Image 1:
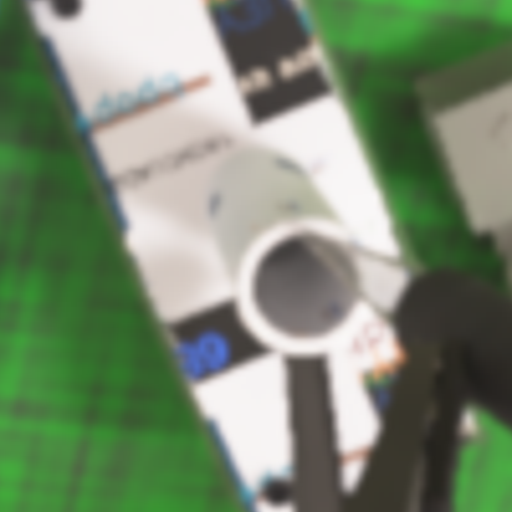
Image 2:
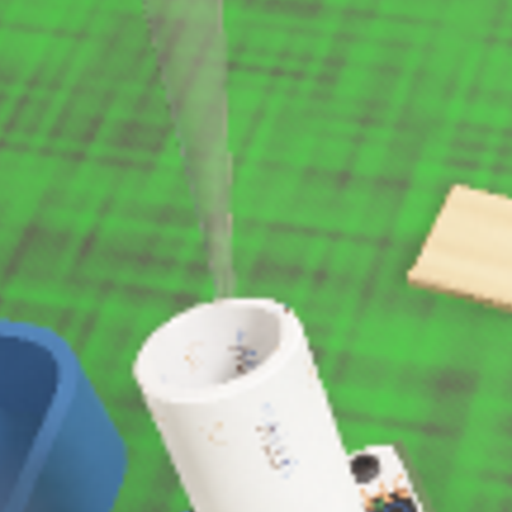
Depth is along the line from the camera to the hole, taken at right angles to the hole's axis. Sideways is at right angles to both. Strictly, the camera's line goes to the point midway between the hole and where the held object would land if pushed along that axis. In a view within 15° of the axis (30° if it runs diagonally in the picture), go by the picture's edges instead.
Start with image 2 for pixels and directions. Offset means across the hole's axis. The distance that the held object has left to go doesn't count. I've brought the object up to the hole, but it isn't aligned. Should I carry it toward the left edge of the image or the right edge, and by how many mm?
The left edge, 3 mm
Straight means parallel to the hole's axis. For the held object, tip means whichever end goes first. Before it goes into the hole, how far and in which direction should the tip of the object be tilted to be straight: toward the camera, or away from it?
4.5° toward the camera
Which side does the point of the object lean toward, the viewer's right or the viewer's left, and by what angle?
The viewer's left, 9.9°
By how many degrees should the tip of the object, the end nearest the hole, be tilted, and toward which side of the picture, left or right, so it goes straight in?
9.9° to the right
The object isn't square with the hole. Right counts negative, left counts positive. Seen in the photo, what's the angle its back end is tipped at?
-9.9°
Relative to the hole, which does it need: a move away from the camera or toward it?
toward
